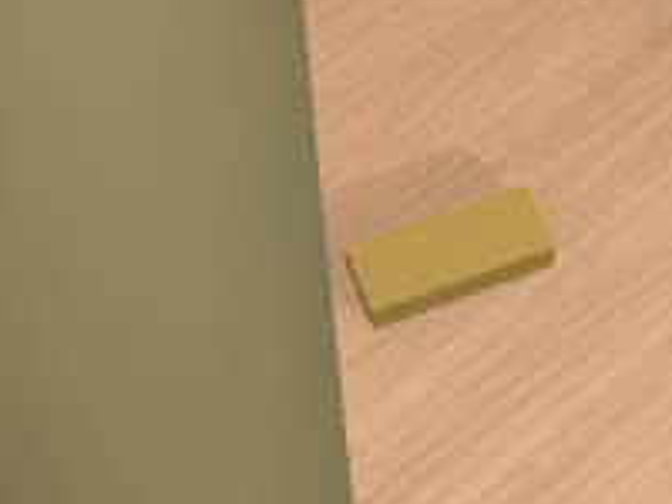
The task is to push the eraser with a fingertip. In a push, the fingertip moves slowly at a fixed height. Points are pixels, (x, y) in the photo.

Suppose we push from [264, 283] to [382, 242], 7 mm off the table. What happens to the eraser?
It slides, and turns clockwise by about 10° (seen from above).
